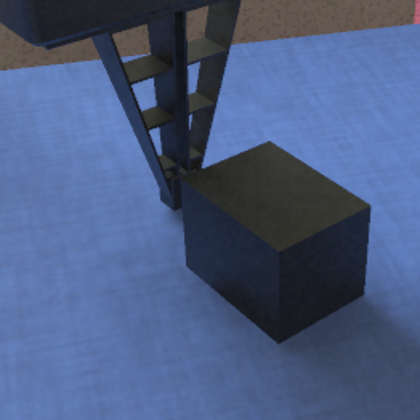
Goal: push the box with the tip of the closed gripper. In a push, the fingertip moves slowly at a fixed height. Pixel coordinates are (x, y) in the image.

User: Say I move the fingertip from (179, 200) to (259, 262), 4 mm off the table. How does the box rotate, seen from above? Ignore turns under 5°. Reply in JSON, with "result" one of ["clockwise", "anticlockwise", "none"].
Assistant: {"result": "none"}
